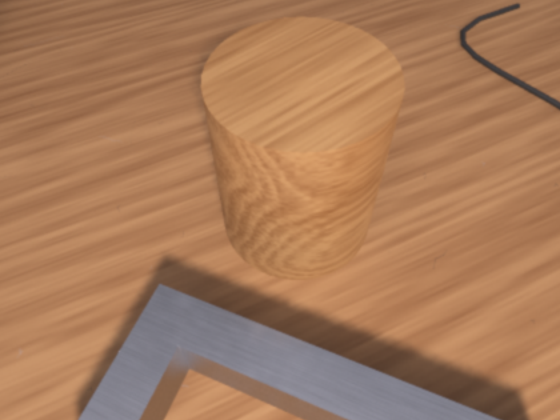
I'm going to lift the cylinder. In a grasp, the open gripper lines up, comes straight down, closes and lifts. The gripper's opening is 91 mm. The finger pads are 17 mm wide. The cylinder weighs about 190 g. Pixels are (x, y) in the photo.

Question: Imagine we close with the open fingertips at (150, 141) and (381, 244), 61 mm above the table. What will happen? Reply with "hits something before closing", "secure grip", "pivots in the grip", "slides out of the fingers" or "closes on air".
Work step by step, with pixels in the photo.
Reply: Way in: clear.
The fingers overlap it by 24 mm from their tips.
They meet a corner or a slope.
That's too steep for friction to hold.
Answer: slides out of the fingers
